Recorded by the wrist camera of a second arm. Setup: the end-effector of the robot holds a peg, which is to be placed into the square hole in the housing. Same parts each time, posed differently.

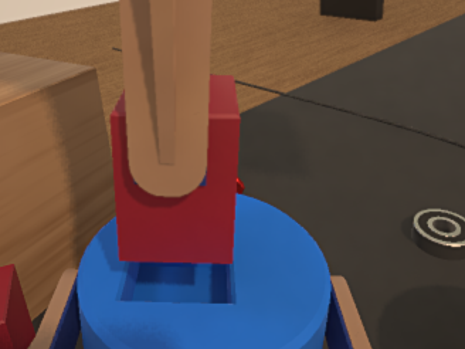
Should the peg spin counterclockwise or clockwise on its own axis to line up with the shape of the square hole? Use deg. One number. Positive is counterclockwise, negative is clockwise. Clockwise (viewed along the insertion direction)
0
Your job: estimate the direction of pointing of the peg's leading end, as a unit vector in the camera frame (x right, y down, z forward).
[-0.02, 0.94, 0.35]

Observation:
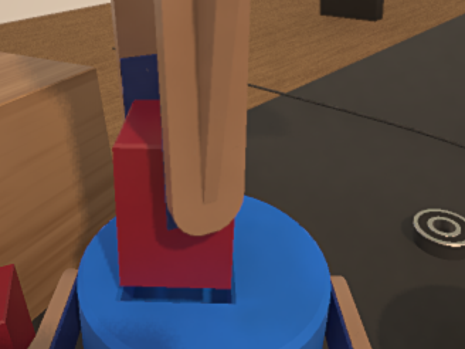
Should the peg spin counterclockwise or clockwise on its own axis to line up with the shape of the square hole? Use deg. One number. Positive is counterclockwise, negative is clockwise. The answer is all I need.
0
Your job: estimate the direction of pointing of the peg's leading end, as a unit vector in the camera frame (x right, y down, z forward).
[-0.02, 0.94, 0.35]

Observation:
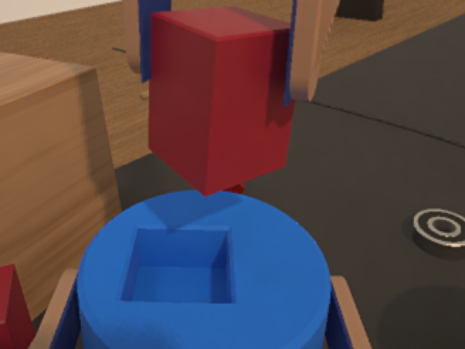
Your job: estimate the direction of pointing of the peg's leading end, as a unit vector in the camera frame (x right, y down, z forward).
[-0.07, 0.93, 0.36]

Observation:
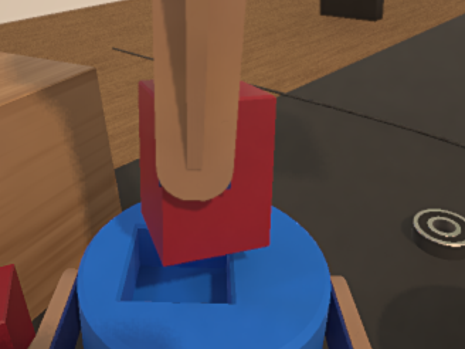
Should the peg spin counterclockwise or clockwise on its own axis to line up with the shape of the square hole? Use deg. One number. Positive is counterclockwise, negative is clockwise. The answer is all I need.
-20
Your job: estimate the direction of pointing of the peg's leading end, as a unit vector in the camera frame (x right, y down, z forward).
[-0.01, 0.98, 0.21]

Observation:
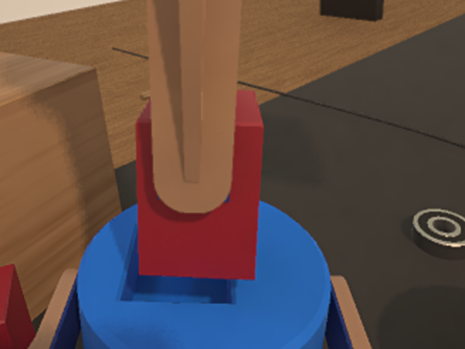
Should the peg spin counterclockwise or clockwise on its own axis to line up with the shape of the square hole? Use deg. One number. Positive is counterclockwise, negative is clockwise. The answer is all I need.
+2
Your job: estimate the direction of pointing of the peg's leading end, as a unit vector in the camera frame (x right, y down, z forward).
[-0.02, 0.96, 0.26]

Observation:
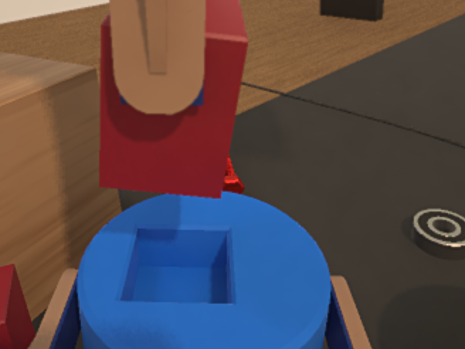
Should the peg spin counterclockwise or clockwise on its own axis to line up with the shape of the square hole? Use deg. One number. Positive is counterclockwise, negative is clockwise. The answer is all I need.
-1
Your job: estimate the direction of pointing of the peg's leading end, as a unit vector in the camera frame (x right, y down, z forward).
[-0.12, 0.88, 0.46]

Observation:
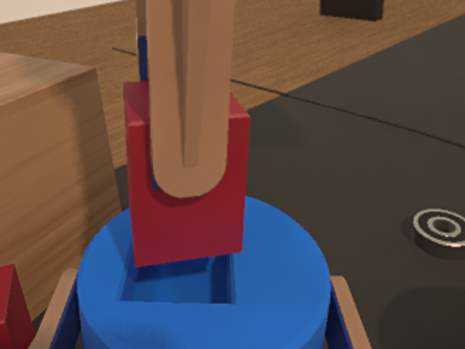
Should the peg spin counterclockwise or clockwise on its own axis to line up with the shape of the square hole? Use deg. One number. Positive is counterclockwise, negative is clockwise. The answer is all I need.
-13
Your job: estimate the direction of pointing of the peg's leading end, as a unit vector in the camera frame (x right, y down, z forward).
[-0.02, 0.94, 0.35]

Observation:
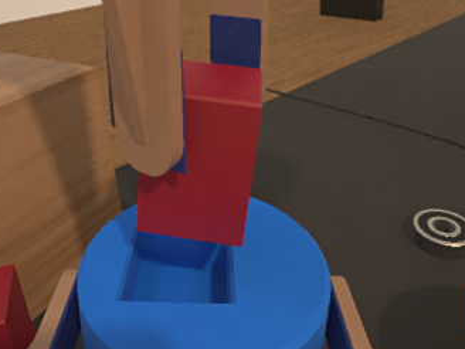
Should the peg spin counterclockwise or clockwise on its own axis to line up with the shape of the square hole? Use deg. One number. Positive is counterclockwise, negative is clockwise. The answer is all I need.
+7
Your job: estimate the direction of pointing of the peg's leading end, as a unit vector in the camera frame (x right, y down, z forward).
[-0.09, 0.93, 0.35]
